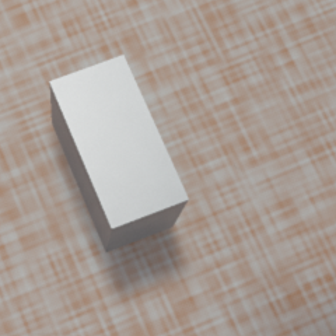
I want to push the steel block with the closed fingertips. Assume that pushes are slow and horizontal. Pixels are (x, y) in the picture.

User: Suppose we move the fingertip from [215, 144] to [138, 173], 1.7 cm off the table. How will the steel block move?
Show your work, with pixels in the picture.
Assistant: In the picture, it goes mostly left.
The center of mass is at [114, 157].
The push's line passes below the center of mass.
Pushing left, below the center of mass, turns it clockwise.
Answer: It slides, and turns clockwise by about 25° (seen from above).
